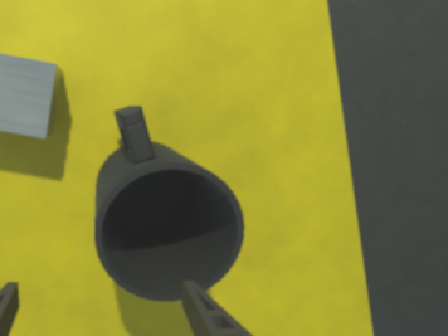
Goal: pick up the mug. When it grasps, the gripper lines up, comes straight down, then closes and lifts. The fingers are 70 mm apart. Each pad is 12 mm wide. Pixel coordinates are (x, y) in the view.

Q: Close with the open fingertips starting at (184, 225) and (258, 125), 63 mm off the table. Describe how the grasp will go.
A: It's held firmly, and lifts cleanly.
